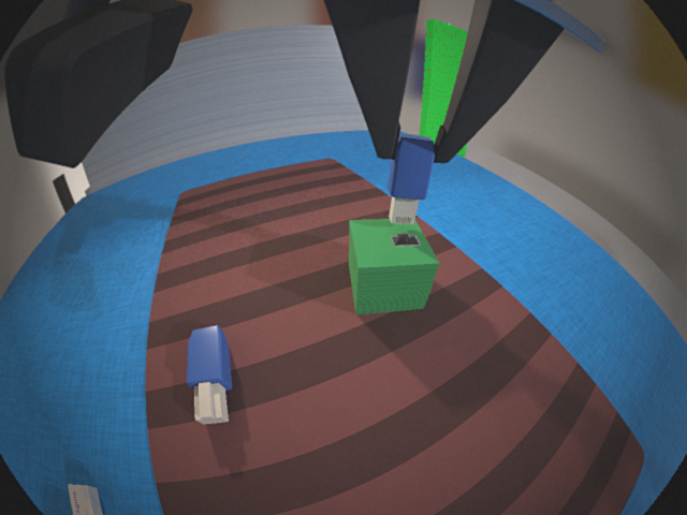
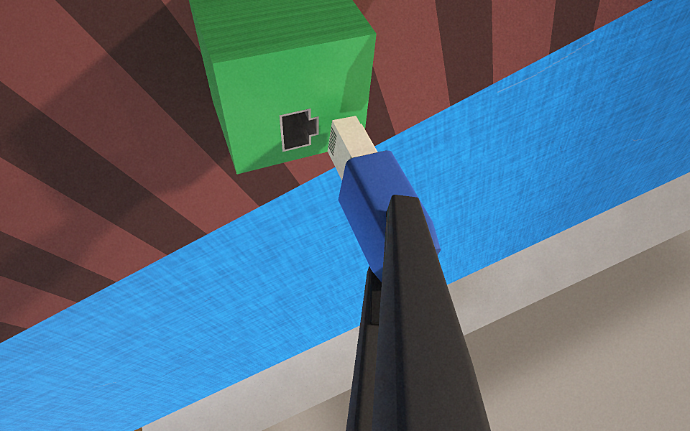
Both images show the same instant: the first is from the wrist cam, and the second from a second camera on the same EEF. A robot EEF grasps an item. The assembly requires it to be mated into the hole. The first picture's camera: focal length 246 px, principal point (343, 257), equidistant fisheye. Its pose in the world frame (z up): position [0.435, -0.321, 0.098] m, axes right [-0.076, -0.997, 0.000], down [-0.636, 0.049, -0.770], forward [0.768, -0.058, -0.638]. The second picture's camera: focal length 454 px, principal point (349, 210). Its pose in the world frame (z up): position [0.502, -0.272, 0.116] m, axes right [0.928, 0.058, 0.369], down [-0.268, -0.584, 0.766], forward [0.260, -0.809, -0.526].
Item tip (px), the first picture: (401, 220)
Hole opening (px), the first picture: (405, 240)
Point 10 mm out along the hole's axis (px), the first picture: (408, 222)
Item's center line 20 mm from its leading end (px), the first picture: (407, 184)
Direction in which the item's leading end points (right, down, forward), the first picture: [-0.04, 0.78, 0.62]
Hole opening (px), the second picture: (296, 130)
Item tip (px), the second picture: (340, 133)
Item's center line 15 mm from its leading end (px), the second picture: (363, 175)
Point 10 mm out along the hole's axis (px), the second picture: (308, 157)
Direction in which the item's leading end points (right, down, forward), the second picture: [-0.38, -0.79, 0.49]
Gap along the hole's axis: 4.4 mm
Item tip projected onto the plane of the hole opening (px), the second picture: (335, 122)
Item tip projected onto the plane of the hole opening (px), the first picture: (400, 228)

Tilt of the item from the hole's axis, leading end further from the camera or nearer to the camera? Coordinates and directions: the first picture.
Nearer

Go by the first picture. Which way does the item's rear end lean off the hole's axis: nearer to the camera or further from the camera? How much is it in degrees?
Further, 2°

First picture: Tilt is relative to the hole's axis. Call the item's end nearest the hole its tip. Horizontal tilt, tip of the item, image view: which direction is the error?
Left

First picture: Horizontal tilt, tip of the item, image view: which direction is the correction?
Right

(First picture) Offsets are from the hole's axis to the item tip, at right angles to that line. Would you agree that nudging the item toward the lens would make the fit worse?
No

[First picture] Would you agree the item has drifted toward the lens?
No

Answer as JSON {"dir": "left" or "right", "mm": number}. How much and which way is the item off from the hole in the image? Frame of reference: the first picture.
{"dir": "left", "mm": 3.7}

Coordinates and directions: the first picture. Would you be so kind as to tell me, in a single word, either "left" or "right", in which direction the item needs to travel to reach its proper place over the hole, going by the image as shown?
right

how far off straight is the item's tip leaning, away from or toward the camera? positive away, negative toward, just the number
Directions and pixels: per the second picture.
-2°

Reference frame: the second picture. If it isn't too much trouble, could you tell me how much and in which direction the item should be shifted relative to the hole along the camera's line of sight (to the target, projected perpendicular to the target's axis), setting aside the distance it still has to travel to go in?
3.8 mm toward the camera

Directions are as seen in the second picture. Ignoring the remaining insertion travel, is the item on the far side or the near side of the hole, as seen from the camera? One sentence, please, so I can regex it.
It is on the far side.
